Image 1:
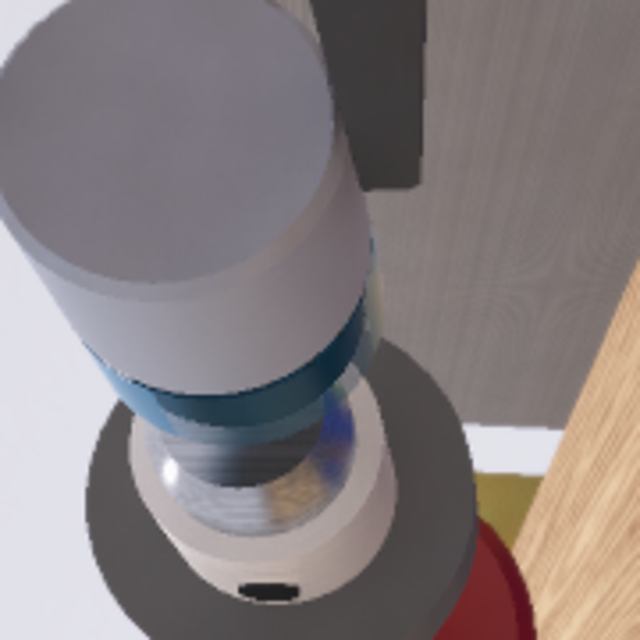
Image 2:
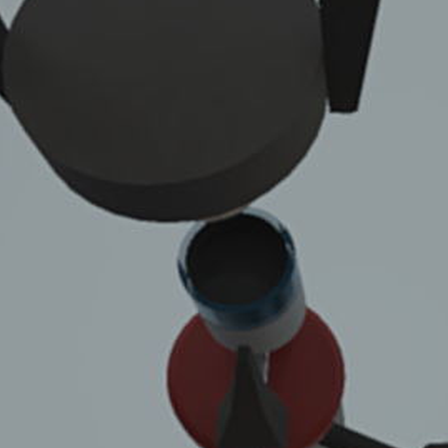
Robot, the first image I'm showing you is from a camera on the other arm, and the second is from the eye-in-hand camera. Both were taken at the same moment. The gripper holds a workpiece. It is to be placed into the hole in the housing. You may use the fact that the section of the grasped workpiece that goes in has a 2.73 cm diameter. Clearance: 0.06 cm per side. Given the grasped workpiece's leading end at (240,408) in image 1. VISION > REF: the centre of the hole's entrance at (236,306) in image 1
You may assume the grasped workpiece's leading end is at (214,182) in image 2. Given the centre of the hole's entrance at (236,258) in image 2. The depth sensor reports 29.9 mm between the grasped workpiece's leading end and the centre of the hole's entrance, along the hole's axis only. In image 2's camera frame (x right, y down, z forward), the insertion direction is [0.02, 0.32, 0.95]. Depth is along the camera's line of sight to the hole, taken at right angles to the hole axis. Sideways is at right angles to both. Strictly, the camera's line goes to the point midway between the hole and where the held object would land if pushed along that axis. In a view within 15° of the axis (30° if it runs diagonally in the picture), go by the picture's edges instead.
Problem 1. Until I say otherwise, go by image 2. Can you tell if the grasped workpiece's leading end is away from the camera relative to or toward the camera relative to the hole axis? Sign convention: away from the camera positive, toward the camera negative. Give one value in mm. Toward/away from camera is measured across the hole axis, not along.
+4.9

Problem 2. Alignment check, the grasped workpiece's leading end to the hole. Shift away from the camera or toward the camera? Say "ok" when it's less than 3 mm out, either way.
toward

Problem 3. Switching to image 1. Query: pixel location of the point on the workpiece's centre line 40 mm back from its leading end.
(289,510)

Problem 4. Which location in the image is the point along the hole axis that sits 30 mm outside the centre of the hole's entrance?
(280,412)

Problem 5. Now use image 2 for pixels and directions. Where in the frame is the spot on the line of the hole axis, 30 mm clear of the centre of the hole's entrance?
(214,200)

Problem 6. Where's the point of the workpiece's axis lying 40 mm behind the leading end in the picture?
(170,64)

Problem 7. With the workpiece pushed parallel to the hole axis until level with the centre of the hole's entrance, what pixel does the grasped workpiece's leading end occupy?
(236,241)

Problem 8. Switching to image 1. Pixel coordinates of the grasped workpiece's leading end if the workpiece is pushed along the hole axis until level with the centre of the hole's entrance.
(190,302)
